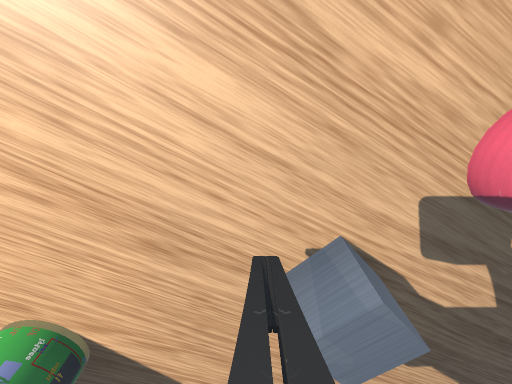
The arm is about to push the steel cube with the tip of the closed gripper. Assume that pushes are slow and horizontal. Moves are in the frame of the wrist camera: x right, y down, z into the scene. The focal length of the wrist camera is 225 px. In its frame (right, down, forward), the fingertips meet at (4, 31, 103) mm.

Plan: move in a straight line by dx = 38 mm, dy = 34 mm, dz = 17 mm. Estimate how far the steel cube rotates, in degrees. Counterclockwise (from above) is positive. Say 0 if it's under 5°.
0

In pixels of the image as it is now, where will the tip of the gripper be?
(335, 312)

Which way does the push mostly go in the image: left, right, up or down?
right

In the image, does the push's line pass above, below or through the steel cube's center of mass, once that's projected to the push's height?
Through it
